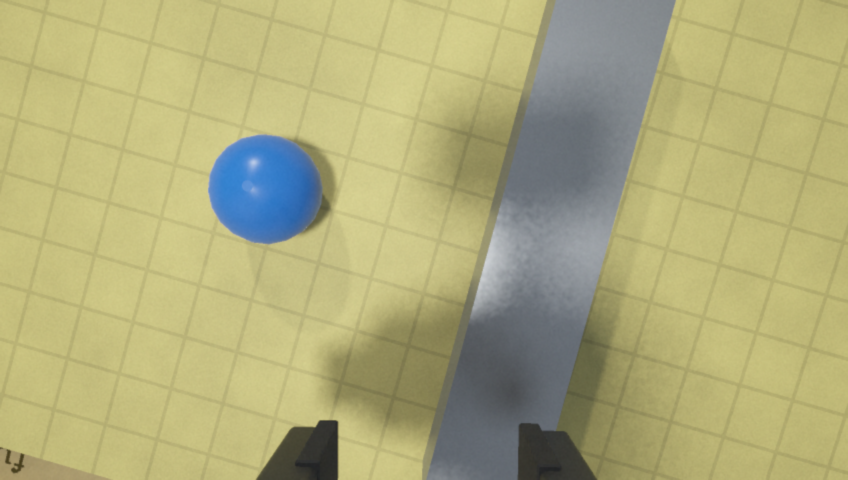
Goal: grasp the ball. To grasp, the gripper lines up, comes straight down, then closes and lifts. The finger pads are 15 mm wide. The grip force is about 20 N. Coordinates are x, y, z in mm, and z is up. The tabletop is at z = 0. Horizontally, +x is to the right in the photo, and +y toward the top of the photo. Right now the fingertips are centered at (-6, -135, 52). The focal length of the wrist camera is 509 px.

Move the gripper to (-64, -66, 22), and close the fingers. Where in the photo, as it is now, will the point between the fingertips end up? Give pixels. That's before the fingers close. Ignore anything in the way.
(265, 219)

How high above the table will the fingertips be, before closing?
22 mm

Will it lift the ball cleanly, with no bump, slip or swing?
Yes.

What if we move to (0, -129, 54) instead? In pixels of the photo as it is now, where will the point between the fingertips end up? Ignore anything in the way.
(450, 434)
